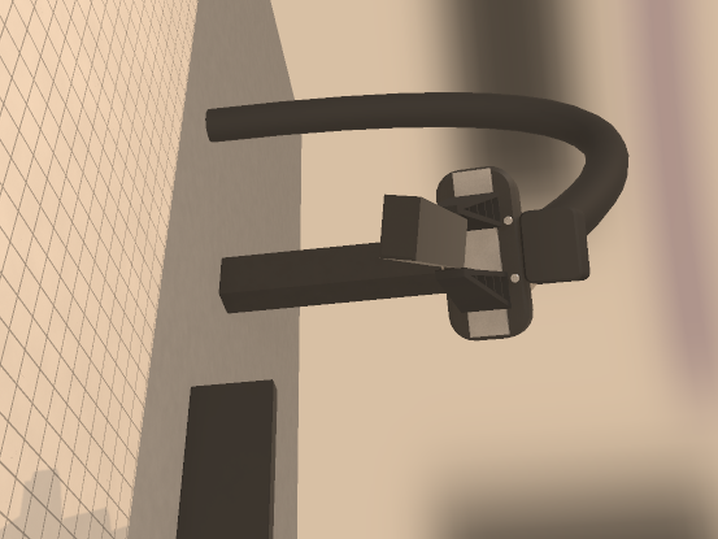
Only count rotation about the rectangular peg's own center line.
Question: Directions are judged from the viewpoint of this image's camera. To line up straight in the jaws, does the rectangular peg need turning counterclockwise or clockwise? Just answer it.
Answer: Counterclockwise
